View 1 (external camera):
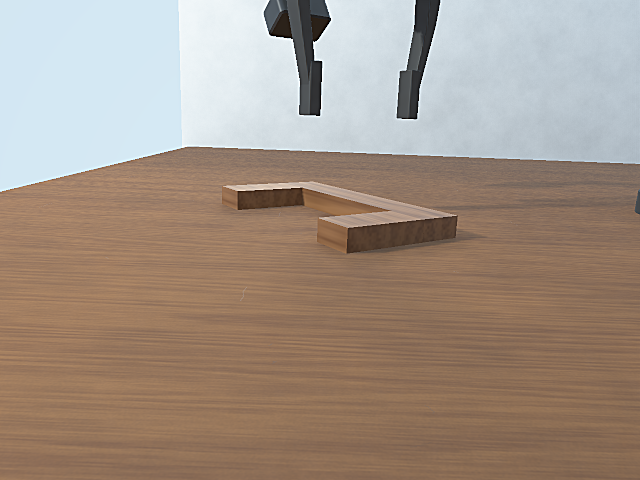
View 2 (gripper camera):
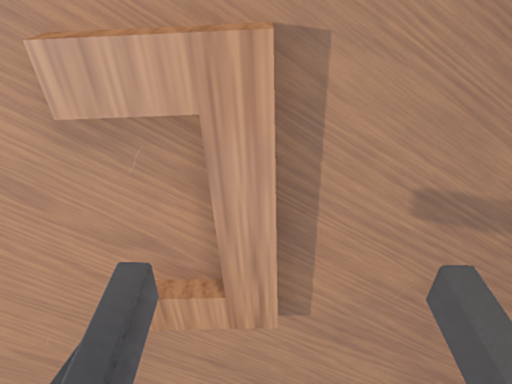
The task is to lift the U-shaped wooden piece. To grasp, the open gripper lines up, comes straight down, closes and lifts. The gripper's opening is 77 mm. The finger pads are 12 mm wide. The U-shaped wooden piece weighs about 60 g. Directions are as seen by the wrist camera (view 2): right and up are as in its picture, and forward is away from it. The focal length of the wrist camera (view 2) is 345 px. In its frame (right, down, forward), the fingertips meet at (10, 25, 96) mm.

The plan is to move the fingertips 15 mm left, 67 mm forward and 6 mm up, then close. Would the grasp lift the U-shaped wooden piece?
Yes
